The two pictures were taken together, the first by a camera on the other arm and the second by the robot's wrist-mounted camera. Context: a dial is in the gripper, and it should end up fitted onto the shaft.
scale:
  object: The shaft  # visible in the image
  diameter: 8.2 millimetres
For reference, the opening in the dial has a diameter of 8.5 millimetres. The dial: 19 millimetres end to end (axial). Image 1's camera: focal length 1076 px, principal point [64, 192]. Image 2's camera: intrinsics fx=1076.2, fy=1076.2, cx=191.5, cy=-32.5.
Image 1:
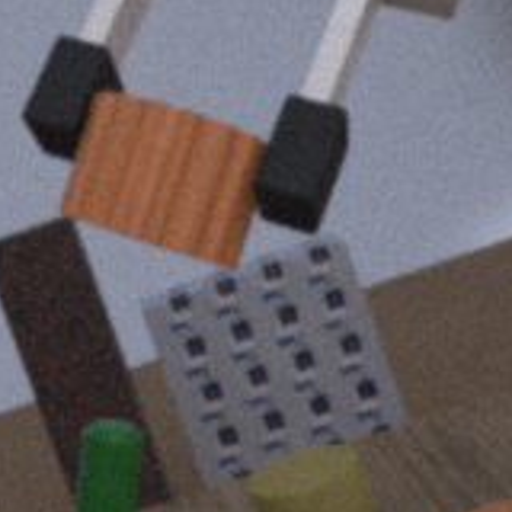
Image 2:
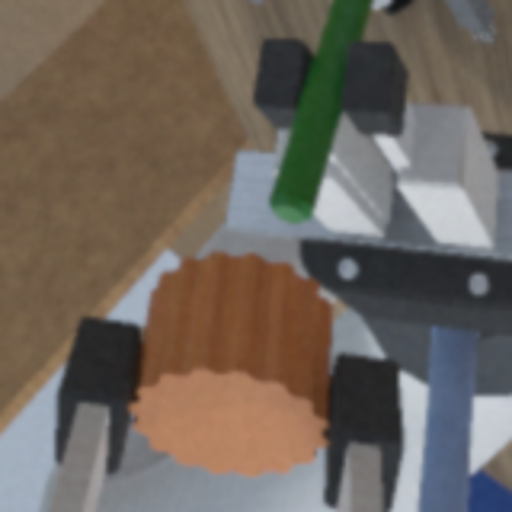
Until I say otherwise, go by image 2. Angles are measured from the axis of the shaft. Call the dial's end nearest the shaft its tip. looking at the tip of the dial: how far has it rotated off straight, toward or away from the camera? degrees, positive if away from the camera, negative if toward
+10°
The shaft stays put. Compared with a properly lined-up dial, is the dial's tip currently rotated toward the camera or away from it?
The tip is rotated 10° away from the camera.
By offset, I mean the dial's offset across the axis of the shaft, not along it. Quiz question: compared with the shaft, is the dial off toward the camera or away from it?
Toward it
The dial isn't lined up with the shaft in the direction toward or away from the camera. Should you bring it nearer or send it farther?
Farther
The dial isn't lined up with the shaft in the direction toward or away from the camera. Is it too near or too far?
Too near
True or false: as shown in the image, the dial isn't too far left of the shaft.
False
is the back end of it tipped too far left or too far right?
right
